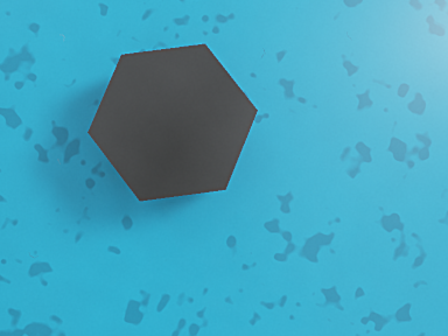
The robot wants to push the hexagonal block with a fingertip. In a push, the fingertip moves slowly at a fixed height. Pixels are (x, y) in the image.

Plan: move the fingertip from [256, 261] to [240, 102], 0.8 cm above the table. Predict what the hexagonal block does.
It slides, and turns counterclockwise by about 35° (seen from above).
